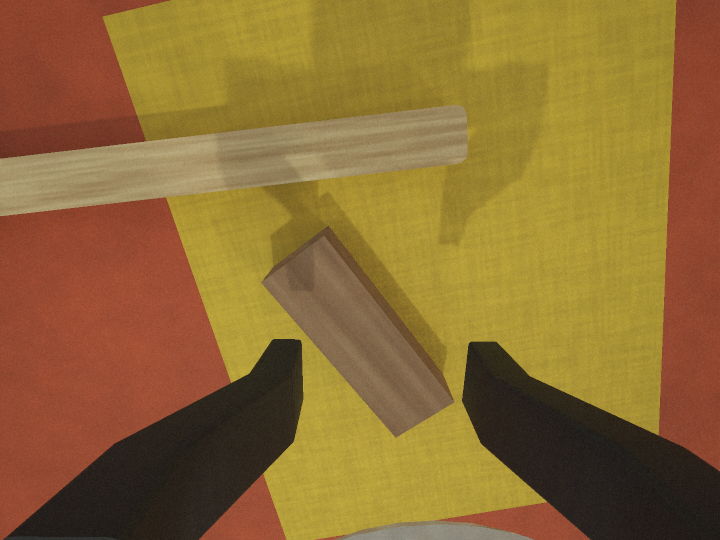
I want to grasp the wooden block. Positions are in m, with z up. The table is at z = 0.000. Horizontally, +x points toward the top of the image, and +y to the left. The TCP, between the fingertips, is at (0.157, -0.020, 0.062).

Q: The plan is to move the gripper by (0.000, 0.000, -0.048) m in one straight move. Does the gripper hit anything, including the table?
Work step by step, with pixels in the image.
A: Path of the gripper's tip: (384, 372) to (376, 312)
Height above the table: 0.062 m to 0.014 m
After 0.040 m, a finger hits the wooden block at (294, 294).
Answer: Yes

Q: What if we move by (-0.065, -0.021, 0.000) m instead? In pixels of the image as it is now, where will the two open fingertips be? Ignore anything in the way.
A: (366, 522) and (506, 522)

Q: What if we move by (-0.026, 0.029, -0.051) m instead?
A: (258, 361) and (369, 362)

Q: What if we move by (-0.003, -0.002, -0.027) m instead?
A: (318, 339) and (450, 340)

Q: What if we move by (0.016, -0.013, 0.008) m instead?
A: (341, 338) and (521, 340)

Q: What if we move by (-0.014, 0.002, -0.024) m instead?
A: (307, 369) and (439, 370)

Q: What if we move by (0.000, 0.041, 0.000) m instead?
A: (175, 371) and (339, 373)
